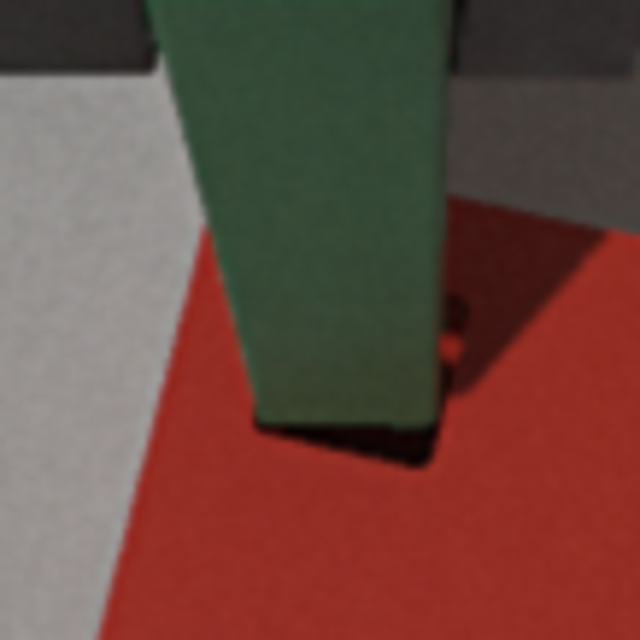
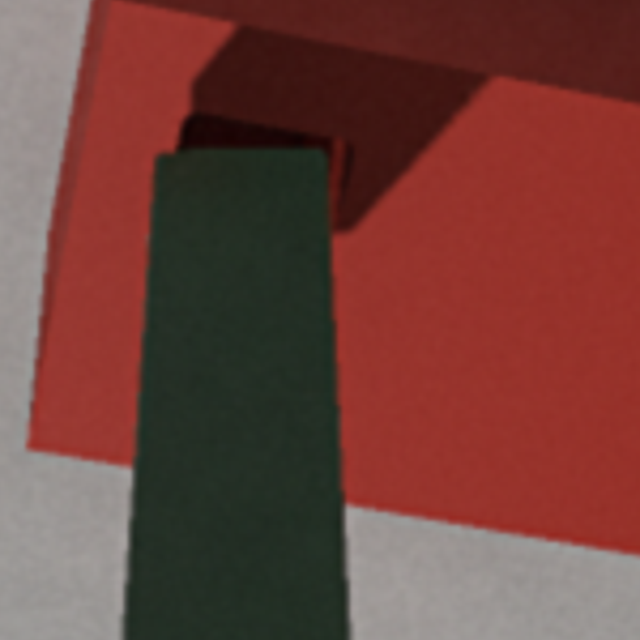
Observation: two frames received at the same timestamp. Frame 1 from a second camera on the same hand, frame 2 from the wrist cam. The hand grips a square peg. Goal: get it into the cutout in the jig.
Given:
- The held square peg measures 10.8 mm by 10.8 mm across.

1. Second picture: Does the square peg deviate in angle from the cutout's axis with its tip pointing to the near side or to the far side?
near side
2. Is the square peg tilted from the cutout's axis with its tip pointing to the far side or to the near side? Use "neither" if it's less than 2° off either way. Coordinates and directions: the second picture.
near side
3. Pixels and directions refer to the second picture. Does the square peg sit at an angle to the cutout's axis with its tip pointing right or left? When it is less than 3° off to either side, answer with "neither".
neither
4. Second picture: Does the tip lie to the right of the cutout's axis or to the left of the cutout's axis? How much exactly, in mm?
left, 0.8 mm
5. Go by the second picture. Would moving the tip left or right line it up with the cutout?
right
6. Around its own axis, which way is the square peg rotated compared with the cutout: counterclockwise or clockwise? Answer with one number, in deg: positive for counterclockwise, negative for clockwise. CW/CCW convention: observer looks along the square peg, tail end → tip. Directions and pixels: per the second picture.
13
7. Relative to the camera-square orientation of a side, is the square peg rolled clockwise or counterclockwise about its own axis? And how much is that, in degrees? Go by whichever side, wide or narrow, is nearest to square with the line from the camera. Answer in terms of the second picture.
counterclockwise, 1°
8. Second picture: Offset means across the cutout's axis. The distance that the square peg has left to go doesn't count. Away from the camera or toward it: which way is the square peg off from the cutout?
toward
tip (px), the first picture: (348, 334)
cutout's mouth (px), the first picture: (360, 364)
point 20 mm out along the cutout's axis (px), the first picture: (363, 270)
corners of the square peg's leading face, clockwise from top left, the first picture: (258, 245), (439, 245), (439, 424), (256, 424)
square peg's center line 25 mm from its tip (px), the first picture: (338, 237)
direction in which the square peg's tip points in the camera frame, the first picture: [0.07, 0.17, 0.98]
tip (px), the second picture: (241, 227)
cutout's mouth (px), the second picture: (252, 207)
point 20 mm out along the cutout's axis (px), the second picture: (260, 355)
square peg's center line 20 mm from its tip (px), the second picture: (240, 402)
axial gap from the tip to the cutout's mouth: 4.4 mm
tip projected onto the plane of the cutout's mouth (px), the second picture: (240, 198)
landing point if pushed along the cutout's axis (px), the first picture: (347, 353)
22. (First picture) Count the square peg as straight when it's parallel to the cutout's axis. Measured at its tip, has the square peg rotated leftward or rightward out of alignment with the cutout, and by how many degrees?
Rightward, 2°
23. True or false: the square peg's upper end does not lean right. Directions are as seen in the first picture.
true
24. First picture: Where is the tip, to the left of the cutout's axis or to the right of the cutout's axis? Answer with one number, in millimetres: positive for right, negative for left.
-0.8
